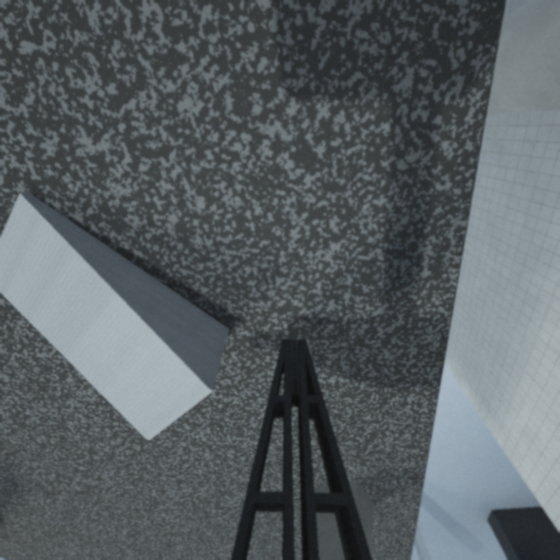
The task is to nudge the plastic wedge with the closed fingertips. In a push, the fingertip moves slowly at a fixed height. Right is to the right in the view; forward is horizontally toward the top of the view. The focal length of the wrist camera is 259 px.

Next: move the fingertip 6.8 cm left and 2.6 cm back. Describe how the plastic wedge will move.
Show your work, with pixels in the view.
The push goes from (293, 347) to (162, 382).
In the view, it goes mostly left.
The center of mass is at (130, 335).
The push's line passes below the center of mass.
Pushing left, below the center of mass, turns it clockwise.
Answer: It slides, and turns clockwise by about 15° (seen from above).
